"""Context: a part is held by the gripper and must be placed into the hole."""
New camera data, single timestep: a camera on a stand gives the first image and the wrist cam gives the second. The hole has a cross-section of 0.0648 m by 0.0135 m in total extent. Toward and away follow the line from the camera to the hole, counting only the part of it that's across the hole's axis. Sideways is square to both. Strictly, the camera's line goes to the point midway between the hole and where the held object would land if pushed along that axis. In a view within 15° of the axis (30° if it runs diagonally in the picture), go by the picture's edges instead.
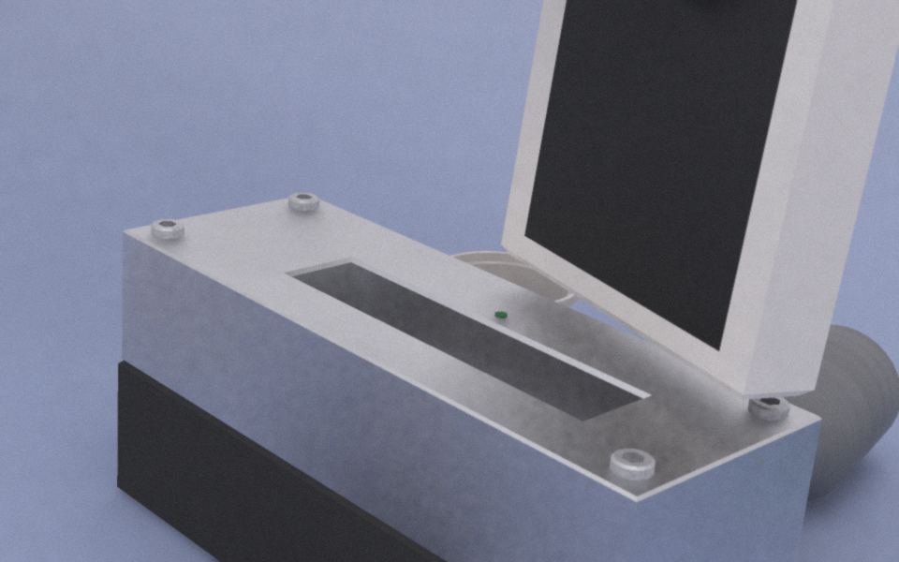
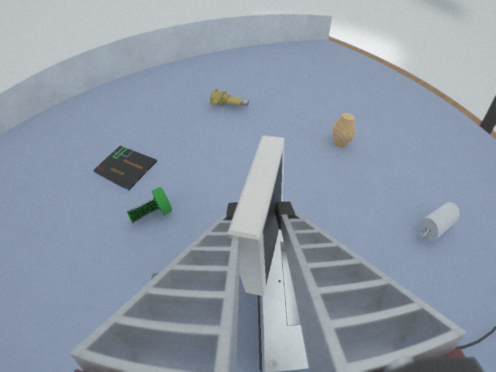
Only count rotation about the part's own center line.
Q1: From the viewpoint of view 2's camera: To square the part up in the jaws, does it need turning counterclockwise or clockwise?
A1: Counterclockwise
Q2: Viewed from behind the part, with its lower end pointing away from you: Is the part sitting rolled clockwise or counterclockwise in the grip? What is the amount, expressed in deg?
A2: 15° clockwise
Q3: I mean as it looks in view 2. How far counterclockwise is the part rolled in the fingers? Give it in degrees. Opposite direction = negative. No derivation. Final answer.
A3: -15
